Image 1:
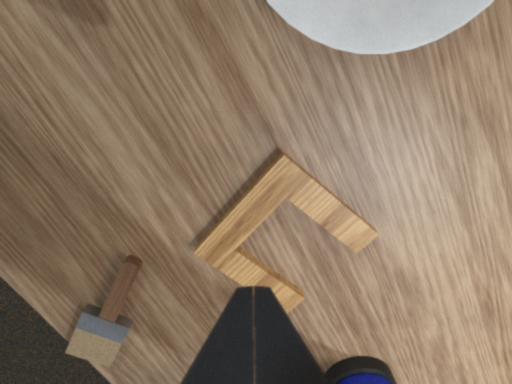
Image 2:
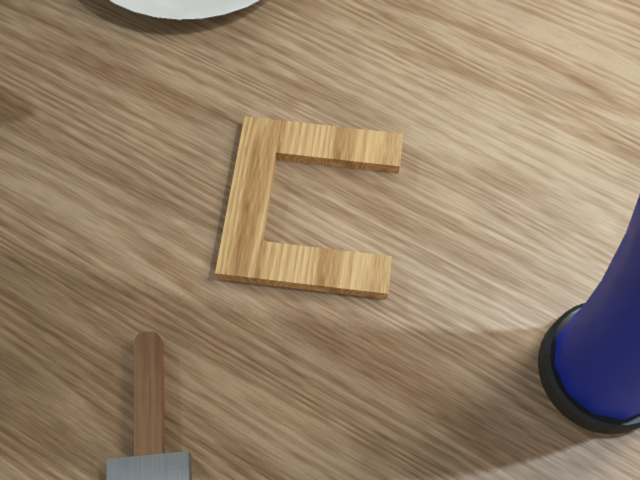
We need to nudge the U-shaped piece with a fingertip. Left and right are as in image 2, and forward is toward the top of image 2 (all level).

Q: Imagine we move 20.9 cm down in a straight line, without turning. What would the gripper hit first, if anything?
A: The table
